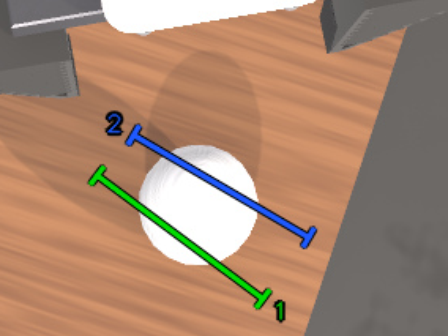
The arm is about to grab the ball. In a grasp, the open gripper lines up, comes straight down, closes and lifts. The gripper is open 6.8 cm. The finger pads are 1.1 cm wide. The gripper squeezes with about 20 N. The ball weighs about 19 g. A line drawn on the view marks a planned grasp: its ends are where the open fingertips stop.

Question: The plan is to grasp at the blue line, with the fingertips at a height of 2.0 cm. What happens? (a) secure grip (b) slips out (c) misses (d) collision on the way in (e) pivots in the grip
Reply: a
